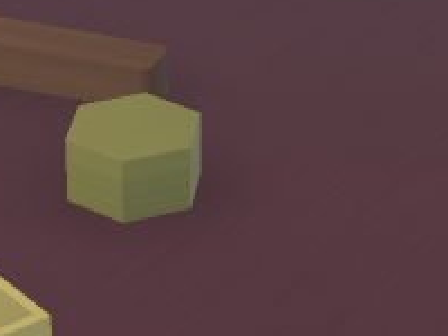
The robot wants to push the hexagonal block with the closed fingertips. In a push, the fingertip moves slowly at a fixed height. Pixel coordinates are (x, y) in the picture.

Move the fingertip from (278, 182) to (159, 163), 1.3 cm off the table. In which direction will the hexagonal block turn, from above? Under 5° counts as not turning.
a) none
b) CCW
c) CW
a

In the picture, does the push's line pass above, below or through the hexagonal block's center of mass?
Through it

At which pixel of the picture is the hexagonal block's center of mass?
(134, 156)

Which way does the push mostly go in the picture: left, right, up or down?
left
